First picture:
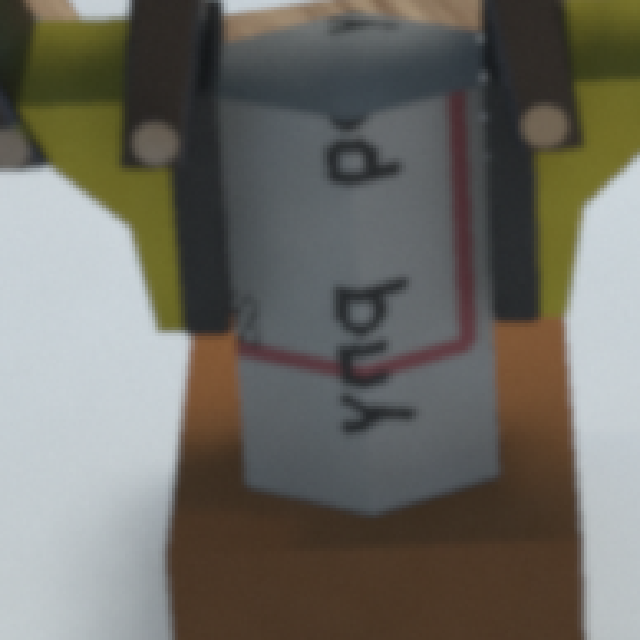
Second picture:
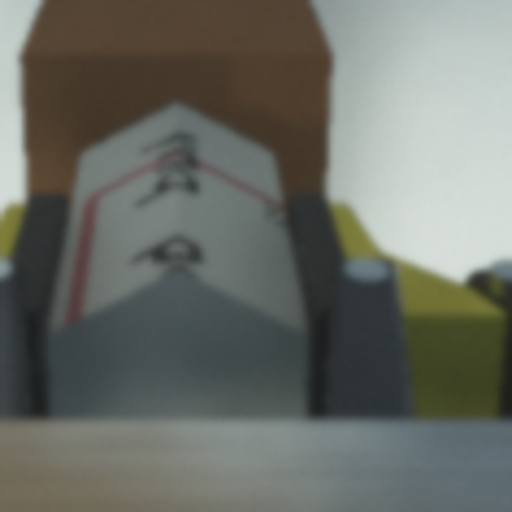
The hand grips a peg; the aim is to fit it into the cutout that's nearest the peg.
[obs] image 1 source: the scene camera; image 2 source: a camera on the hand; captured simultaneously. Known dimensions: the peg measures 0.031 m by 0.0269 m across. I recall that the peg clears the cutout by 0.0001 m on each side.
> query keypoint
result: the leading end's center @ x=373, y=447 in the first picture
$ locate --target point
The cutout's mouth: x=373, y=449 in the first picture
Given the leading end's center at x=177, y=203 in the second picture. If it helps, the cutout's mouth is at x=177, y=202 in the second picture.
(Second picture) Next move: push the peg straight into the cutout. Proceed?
Yes. It's lined up and straight, so slide it straight in.
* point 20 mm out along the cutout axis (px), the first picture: x=364, y=280
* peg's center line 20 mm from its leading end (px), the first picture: x=363, y=279
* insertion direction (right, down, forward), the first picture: [0.05, 0.88, 0.47]
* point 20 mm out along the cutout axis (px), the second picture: x=177, y=276
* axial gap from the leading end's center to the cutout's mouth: 0.2 mm
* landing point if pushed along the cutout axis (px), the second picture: x=177, y=202
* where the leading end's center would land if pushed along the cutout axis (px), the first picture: x=373, y=449
